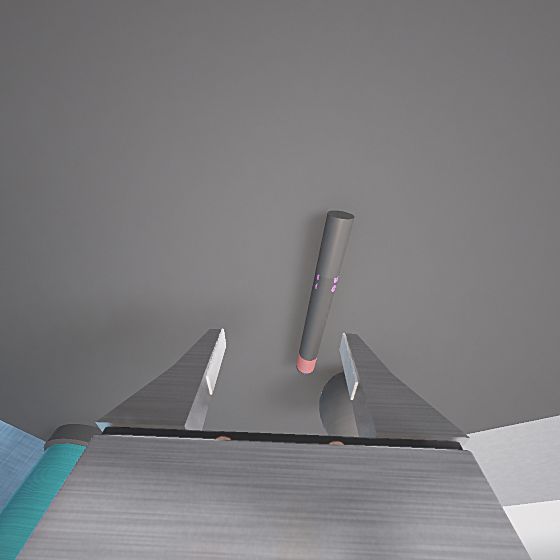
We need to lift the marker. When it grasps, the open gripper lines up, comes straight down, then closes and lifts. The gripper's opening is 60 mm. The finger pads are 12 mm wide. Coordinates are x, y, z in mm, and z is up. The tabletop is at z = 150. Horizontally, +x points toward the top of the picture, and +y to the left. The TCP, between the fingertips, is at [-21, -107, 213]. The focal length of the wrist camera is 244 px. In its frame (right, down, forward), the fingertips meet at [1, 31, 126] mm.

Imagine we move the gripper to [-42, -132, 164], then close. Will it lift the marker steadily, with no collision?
No

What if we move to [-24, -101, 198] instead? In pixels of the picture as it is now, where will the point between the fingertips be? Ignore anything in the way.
[273, 323]

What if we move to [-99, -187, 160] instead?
[377, 360]

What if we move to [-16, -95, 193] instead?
[264, 307]
